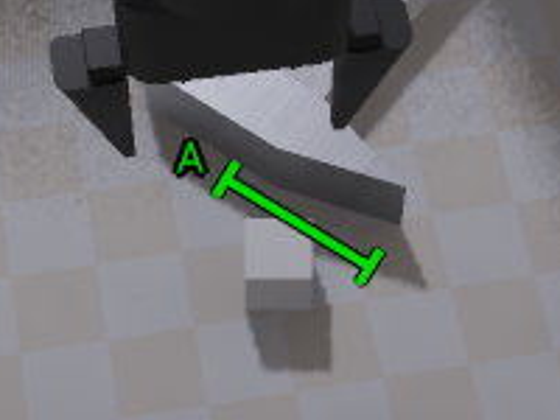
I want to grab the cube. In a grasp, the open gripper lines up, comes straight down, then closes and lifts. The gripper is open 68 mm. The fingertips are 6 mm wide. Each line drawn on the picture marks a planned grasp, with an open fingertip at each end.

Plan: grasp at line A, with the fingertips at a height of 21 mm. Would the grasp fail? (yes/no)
yes
